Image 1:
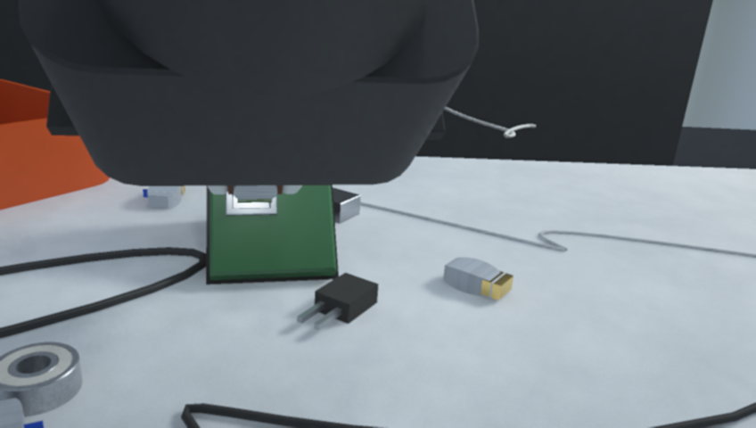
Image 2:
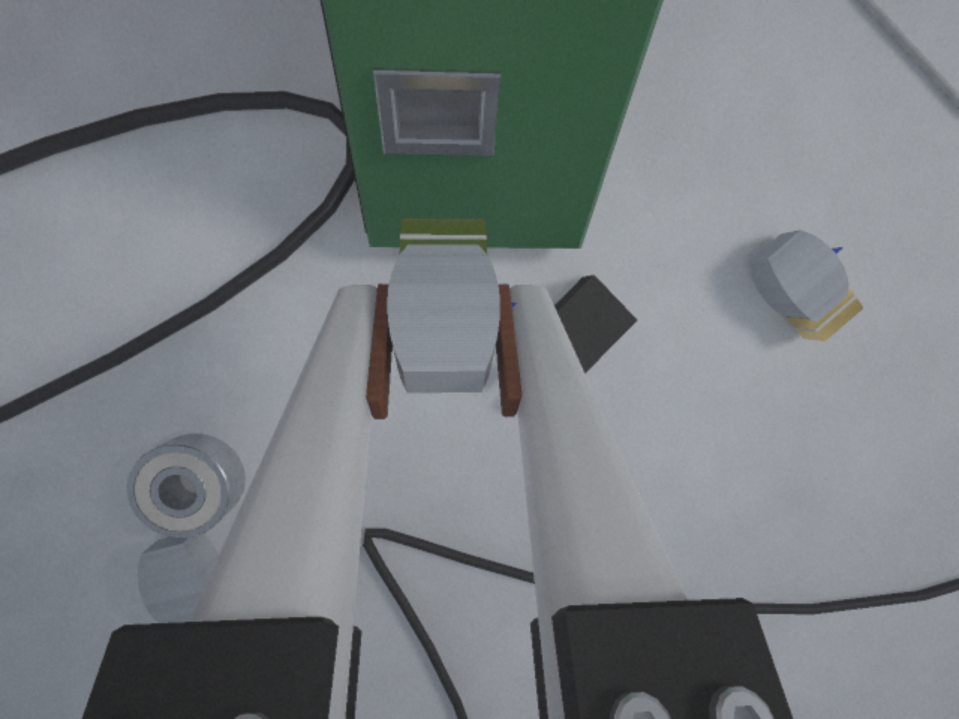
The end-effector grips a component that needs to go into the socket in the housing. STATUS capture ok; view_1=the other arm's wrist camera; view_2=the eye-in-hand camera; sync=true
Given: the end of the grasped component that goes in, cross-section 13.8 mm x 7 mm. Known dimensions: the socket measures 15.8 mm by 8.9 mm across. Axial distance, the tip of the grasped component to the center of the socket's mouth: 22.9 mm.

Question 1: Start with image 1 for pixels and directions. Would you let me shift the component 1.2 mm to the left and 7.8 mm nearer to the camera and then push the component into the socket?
No. That move goes the wrong way. Swing the component's rear end 4° further from the camera, pivoting on its leading end. Move the component 1.2 mm to the left and 7.8 mm further from the camera. Then push it straight in.

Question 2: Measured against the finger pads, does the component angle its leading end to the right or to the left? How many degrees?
0°
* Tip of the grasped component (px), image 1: [254, 195]
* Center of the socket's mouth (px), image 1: [251, 197]
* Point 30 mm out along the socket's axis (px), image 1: [252, 170]
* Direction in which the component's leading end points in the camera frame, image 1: [-0.21, 0.28, 0.94]
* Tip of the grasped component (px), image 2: [443, 233]
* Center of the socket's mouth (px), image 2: [438, 118]
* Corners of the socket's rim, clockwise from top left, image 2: [393, 91], [482, 94], [479, 141], [398, 140]
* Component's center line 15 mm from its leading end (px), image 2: [444, 303]
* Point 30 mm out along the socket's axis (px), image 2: [438, 224]
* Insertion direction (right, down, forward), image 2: [-0.04, -0.83, 0.55]
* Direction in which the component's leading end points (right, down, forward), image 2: [-0.04, -0.87, 0.49]
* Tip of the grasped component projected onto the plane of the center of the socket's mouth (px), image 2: [442, 157]
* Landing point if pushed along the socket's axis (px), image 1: [253, 214]

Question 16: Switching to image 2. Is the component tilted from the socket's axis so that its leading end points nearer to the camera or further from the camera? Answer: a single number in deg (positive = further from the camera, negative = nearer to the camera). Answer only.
-4

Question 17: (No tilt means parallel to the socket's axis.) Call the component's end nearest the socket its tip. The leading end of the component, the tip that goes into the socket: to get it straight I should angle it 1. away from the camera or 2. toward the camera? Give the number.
1
